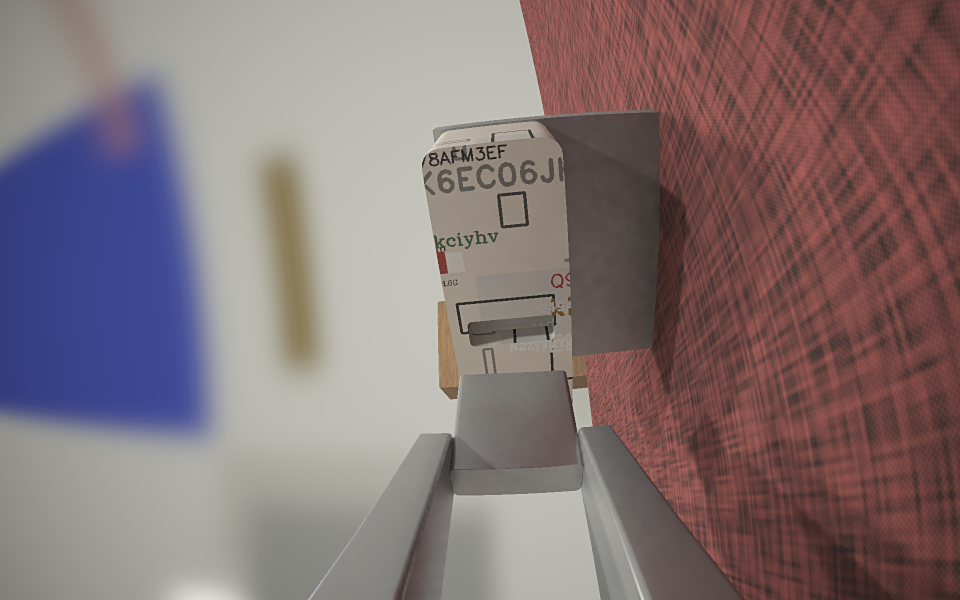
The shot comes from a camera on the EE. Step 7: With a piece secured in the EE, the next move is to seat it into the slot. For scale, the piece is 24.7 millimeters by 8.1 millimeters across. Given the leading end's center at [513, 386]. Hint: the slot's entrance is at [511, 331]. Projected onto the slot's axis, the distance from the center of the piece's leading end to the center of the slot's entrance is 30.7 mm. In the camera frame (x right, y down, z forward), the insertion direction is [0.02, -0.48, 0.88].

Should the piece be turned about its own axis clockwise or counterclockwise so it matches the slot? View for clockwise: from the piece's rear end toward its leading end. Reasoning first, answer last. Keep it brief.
Across its leading end, its midline runs from [460, 388] to [566, 383]
Matched to the slot, that would run from [461, 390] to [566, 381]
So it's rolled about 3° clockwise
Answer: counterclockwise
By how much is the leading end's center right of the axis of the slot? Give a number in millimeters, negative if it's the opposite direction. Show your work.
Leading end at [513, 386], slot at [511, 331]
Gap along the axis ≈ 30.7 mm
Pushed straight in, it lands at [510, 317]
Its miss has a component of 0.4 px left
Scale that way ≈ 3.43 px/mm
Offset = 0.4 / 3.43 = 0.1 mm
Answer: -0.1
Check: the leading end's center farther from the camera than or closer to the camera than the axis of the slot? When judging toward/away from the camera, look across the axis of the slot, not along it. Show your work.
Leading end at [513, 386], slot at [511, 331]
Gap along the axis ≈ 30.7 mm
Pushed straight in, it lands at [510, 317]
Its miss has a component of 13.2 px closer to the camera
Scale that way ≈ 2.91 px/mm
Offset = 13.2 / 2.91 = 4.5 mm
Answer: closer
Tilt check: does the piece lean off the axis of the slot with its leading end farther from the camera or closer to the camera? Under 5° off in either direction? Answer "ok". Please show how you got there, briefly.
Leading end at [513, 386]
20 mm back along its center line: [515, 449]
If it were straight, that would be at [515, 449]
The difference has a component of 0.0 px closer to the camera
At about 3.32 px/mm, that's 0.0 / 3.32 = 0.0 mm
Its rear end leans asin(0.0 / 20) = 0° that way
Answer: ok
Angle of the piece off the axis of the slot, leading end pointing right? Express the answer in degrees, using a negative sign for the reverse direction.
0
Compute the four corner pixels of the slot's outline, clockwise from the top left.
[466, 322], [553, 314], [554, 339], [470, 346]
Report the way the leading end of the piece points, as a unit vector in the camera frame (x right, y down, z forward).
[0.02, -0.48, 0.88]
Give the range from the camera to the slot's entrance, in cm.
13.6 cm
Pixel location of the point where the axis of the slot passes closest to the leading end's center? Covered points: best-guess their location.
[514, 400]
